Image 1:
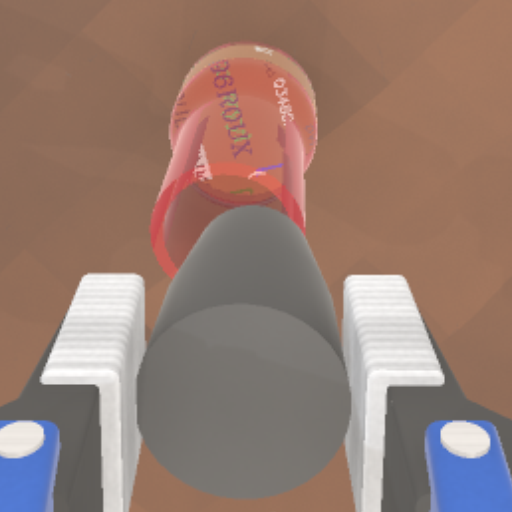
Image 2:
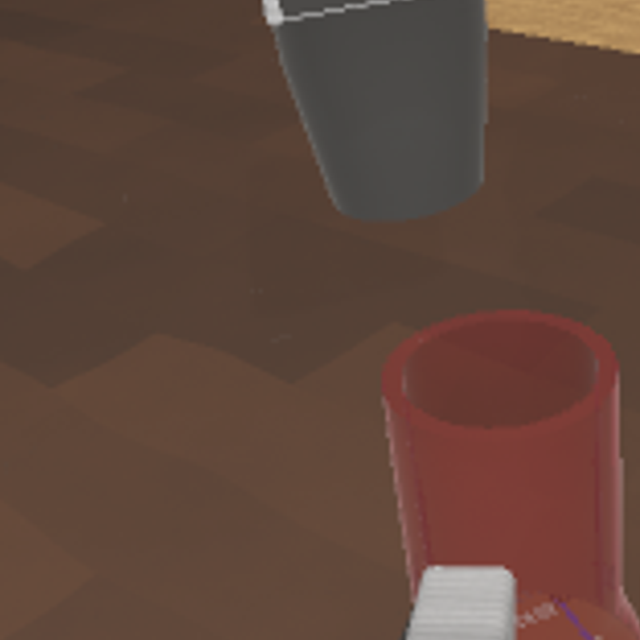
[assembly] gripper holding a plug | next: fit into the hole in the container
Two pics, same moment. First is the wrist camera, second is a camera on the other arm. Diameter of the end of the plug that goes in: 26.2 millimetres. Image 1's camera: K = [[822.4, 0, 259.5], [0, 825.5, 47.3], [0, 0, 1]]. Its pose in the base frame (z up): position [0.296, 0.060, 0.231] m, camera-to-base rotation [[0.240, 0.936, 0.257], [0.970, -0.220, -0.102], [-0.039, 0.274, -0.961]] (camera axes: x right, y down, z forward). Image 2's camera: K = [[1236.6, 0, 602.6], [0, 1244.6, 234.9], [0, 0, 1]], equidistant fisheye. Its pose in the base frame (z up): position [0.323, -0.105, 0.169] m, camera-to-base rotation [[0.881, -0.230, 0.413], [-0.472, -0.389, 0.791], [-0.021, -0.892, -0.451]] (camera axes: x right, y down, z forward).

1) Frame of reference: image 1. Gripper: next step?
Swing the plug's tail end 4° further from the camera, pivoting on its tip. Move the plug 5.4 mm to the left and 10.1 mm further from the camera. Then slide it straight in.
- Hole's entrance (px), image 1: (227, 234)
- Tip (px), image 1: (253, 259)
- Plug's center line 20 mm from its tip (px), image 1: (248, 319)
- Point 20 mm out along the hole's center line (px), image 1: (219, 287)
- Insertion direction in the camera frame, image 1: [0.04, -0.27, 0.96]
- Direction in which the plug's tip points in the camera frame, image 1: [0.03, -0.20, 0.98]
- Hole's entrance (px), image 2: (499, 370)
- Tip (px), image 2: (408, 186)
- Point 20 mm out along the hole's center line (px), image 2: (490, 238)
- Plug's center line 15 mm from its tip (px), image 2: (389, 78)
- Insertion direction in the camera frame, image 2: [0.02, 0.89, 0.45]
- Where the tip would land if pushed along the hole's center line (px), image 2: (425, 355)
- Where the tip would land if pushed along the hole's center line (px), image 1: (259, 193)
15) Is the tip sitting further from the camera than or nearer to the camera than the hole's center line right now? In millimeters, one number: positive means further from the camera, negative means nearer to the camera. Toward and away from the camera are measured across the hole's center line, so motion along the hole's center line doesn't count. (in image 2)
5.6
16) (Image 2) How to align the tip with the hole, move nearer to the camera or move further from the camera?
Nearer
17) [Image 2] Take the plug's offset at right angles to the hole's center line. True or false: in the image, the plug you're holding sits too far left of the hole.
True
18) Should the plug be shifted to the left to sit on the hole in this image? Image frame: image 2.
No
